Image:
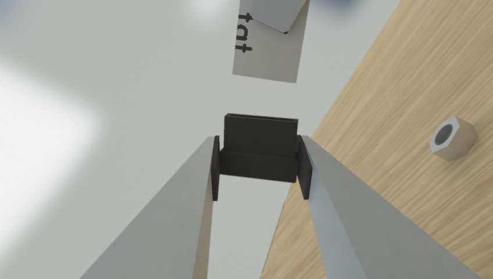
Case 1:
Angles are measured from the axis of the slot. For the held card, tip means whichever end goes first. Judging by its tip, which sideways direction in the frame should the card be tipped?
Right
